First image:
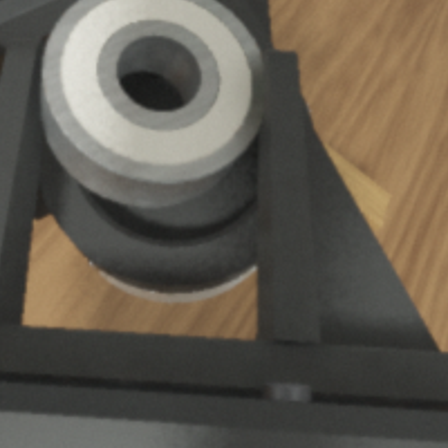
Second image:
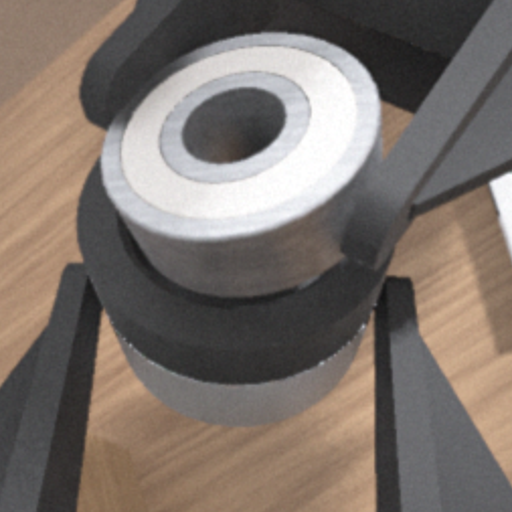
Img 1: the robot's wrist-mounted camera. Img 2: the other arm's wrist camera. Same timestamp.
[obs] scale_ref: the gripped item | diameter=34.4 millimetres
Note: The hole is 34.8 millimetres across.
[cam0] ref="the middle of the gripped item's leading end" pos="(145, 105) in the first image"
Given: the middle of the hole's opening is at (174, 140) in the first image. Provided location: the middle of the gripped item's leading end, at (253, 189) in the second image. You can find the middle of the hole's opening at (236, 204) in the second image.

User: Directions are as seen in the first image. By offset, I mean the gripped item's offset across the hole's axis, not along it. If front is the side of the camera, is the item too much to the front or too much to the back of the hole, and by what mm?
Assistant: Too much to the back, 3 mm.

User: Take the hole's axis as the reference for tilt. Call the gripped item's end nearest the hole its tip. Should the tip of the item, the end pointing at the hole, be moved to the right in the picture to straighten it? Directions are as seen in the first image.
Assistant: Yes

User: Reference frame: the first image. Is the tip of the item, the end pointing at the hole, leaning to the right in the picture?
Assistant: No

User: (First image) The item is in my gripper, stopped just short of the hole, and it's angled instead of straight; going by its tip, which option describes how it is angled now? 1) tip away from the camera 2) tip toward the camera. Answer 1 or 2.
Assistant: 2

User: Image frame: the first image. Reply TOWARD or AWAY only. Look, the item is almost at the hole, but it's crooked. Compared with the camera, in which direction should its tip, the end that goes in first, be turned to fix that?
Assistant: AWAY

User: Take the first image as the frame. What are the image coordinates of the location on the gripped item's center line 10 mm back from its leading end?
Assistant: (157, 78)

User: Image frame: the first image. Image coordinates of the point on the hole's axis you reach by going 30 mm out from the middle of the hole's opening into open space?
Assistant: (175, 71)

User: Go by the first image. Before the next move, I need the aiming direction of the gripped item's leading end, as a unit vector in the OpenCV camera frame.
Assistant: [-0.19, 0.44, 0.88]

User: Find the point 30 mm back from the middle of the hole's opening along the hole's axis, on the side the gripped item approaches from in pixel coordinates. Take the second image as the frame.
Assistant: (231, 30)

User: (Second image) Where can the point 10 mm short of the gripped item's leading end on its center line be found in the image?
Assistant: (236, 134)

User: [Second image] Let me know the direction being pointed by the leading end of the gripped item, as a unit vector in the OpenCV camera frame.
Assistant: [0.24, 0.51, 0.82]

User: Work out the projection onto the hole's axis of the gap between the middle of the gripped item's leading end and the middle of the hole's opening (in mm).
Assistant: 9 mm

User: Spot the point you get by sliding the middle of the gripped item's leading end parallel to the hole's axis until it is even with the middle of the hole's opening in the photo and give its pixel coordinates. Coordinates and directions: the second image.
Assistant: (253, 230)

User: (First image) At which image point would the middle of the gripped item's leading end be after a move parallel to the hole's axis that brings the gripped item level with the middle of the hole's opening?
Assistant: (147, 124)

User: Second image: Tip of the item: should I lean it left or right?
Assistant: Left.

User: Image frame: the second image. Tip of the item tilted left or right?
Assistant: Right
